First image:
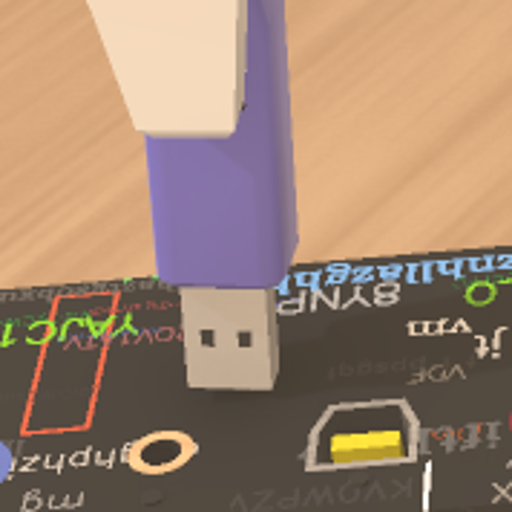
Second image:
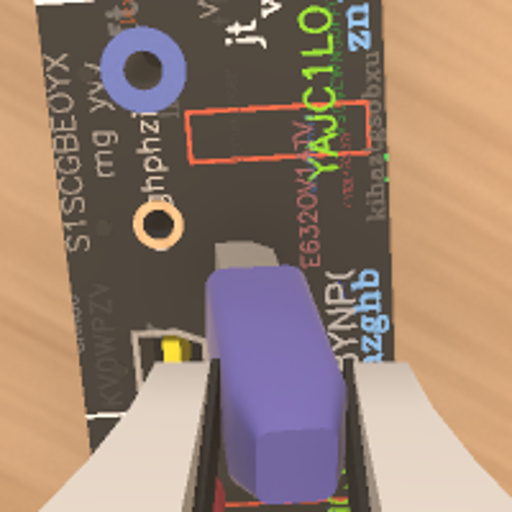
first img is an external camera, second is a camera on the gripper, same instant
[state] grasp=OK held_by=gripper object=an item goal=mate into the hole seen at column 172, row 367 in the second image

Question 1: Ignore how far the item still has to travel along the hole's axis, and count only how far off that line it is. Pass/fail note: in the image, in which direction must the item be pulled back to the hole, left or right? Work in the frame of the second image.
Left
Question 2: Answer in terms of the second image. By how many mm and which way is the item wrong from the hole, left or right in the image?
6 mm right
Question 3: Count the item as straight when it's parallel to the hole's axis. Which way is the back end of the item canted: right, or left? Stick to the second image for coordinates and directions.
It's canted right.
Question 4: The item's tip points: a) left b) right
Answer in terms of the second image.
a
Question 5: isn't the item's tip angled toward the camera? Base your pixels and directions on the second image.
yes
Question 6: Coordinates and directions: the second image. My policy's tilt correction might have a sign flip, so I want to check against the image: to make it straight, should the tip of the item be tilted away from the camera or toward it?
The tip should be tilted away from the camera.
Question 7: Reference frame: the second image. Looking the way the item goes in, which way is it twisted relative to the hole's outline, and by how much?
Clockwise, 3.7°
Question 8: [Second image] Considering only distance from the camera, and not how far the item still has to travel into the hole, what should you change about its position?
Move it farther from the camera
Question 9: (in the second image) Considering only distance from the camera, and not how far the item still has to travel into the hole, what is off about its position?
It is too close to the camera
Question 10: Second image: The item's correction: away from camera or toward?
Away from the camera.
